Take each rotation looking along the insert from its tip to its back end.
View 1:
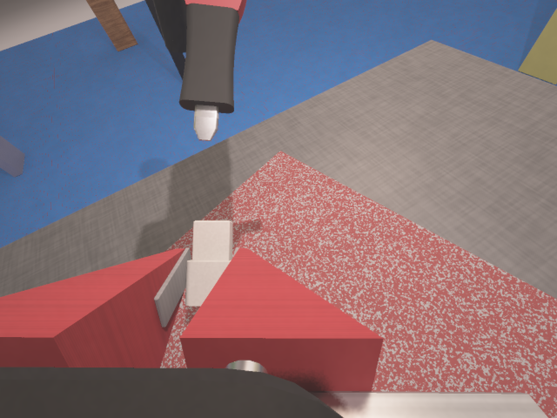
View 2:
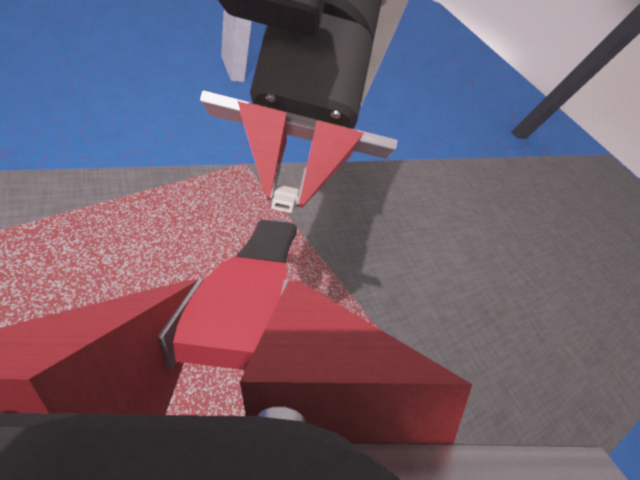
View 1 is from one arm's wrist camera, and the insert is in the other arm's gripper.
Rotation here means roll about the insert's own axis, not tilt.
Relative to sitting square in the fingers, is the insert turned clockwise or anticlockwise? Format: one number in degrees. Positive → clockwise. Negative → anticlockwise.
-6.7

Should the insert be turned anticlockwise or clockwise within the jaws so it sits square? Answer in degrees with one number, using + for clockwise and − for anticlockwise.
6.7
